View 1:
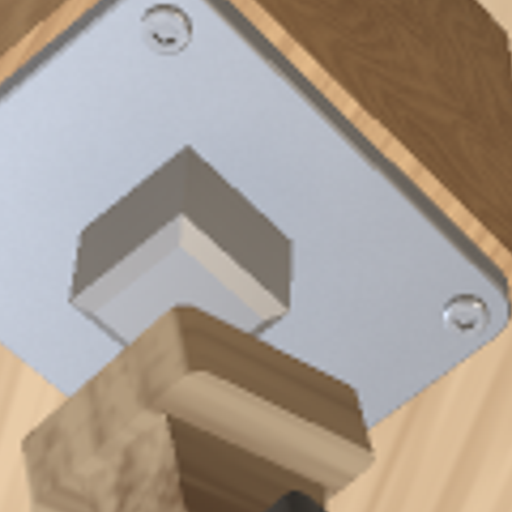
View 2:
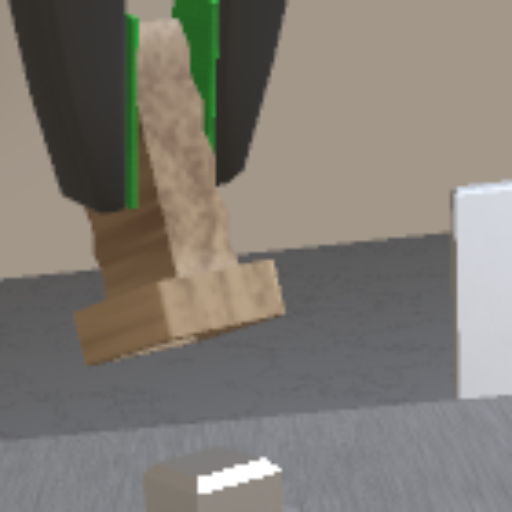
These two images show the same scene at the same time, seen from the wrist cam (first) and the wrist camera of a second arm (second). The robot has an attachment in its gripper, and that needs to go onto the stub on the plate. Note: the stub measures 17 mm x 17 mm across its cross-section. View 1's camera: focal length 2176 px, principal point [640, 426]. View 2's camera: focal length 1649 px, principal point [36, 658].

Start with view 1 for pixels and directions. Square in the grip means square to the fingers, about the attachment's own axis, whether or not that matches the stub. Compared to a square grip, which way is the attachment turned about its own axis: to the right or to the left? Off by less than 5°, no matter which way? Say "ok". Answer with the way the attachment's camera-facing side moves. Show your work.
Across its leading end, its midline runs from [111, 486] to [276, 345]
Square in the fingers, that would run from [109, 485] to [277, 346]
So it's rolled about 1° to the left
Answer: ok

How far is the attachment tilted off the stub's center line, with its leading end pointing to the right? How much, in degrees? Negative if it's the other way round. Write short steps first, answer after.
Leading end at [192, 417]
10 mm back along its center line: [207, 492]
If it were straight, that would be at [187, 477]
The difference has a component of 21.7 px to the right
At about 10.33 px/mm, that's 21.7 / 10.33 = 2.1 mm
Its back end leans asin(2.1 / 10) = 12° that way, so its leading end points to the left
Answer: -12

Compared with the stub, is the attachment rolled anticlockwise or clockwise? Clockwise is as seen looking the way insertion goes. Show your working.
Across its leading end, its midline runs from [111, 486] to [276, 345]
Matched to the stub, that would run from [103, 482] to [283, 349]
So it's rolled about 5° anticlockwise
Answer: anticlockwise

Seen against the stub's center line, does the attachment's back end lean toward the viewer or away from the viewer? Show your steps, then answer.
Leading end at [192, 417]
10 mm back along its center line: [207, 492]
If it were straight, that would be at [187, 477]
The difference has a component of 16.3 px away from the viewer
At about 8.01 px/mm, that's 16.3 / 8.01 = 2.0 mm
Its back end leans asin(2.0 / 10) = 12° that way, so its leading end points toward the viewer
Answer: away
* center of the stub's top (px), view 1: [179, 317]
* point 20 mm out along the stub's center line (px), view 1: [169, 424]
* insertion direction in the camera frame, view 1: [-0.12, -0.59, 0.80]
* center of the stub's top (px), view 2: [209, 461]
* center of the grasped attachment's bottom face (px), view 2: [184, 341]
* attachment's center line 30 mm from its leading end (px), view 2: [141, 159]
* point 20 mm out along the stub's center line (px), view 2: [200, 344]
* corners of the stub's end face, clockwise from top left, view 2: [156, 462], [219, 445], [263, 459], [199, 477]
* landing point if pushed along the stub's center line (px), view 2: [194, 464]
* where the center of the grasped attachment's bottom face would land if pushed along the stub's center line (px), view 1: [200, 304]
